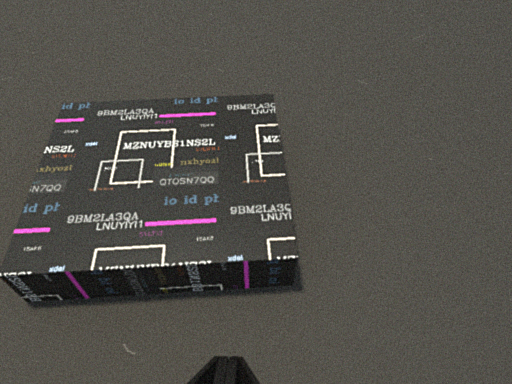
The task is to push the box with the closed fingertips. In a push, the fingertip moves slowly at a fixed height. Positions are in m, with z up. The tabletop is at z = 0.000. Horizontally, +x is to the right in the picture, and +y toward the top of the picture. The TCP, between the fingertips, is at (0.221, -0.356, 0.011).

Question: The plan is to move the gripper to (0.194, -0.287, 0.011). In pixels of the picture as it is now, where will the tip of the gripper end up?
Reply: (174, 212)

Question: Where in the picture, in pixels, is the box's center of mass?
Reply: (165, 184)

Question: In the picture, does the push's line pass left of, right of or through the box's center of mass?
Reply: Through it

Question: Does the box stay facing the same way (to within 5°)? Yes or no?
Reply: Yes
